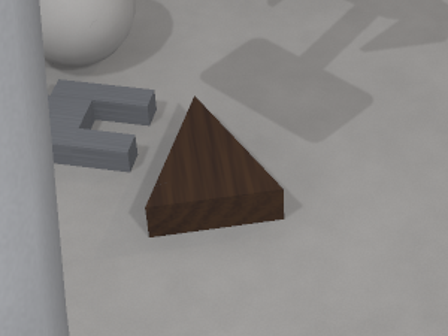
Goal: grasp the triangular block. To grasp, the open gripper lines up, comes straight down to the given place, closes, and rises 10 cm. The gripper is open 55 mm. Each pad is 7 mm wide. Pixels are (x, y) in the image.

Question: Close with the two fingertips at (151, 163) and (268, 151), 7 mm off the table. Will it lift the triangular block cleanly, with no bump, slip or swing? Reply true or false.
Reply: true
